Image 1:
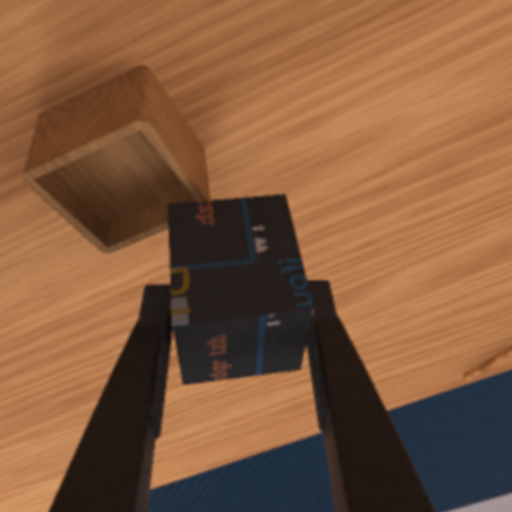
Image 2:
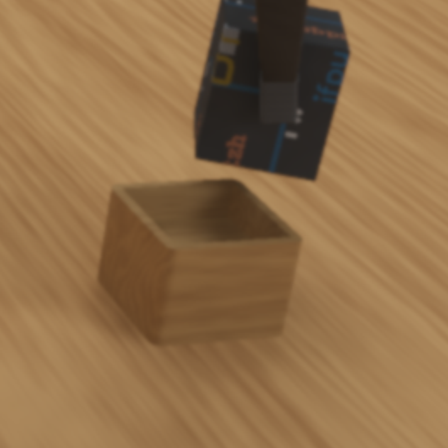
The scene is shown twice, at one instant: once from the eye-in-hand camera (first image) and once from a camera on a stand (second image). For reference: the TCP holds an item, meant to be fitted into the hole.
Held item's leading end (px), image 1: [227, 234]
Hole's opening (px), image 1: [122, 194]
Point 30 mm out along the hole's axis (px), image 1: [117, 279]
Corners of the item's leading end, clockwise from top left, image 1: [169, 203], [283, 193], [276, 260], [178, 270]
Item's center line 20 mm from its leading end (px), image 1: [235, 292]
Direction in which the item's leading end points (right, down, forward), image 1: [-0.16, -0.73, 0.66]
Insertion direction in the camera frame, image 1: [-0.16, -0.70, 0.70]
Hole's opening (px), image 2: [205, 212]
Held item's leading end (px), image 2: [252, 148]
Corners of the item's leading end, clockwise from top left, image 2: [194, 116], [305, 137], [313, 181], [196, 159]
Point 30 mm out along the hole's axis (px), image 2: [225, 104]
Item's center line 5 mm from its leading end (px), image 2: [256, 131]
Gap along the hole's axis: 7.9 mm
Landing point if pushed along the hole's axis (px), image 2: [247, 174]
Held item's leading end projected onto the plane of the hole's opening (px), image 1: [225, 215]
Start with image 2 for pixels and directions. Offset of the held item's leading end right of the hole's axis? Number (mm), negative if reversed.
8.9
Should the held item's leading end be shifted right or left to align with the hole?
Left
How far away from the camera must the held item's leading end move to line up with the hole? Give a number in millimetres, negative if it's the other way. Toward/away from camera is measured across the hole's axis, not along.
-29.6
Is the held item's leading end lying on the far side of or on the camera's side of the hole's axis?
Far side
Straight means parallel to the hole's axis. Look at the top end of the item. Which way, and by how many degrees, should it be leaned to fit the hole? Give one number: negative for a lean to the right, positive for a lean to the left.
+3°
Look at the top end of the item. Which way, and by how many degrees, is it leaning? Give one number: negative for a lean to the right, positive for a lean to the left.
-3°
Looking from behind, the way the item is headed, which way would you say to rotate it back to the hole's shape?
Counterclockwise.
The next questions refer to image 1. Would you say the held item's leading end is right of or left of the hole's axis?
Right
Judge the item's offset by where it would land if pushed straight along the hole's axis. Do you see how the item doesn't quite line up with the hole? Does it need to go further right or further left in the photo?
It needs to go further left.
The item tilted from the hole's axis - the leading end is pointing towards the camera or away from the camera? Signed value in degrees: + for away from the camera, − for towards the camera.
-3
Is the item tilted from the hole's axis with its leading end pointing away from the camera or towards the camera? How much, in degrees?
3° towards
